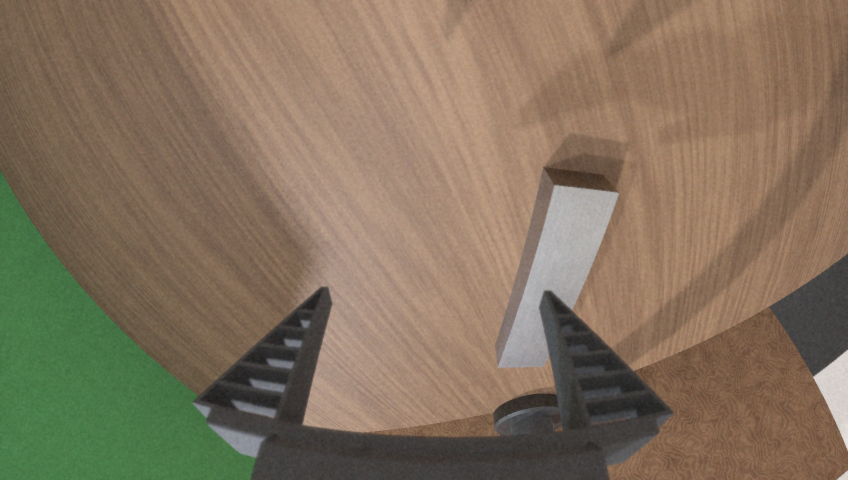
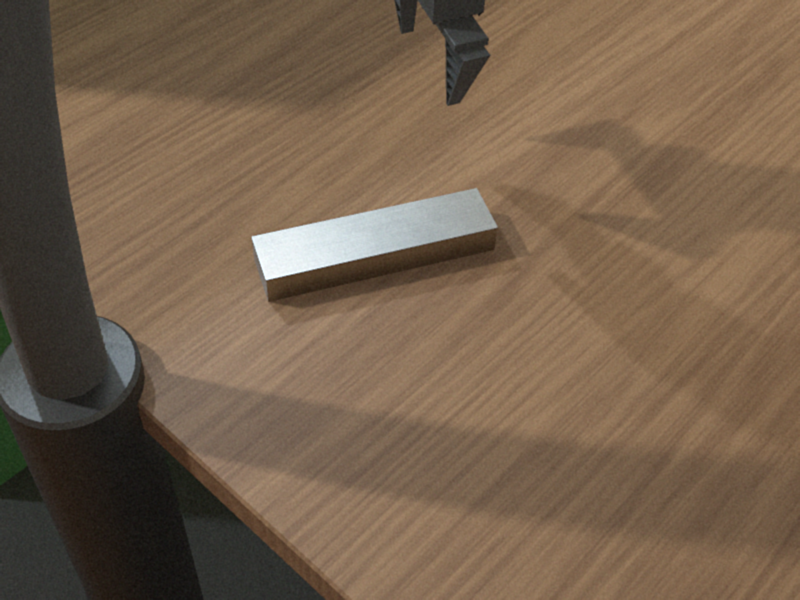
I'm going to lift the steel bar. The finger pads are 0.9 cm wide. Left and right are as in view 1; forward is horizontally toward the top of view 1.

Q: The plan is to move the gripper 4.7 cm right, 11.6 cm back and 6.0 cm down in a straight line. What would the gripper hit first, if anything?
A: Nothing
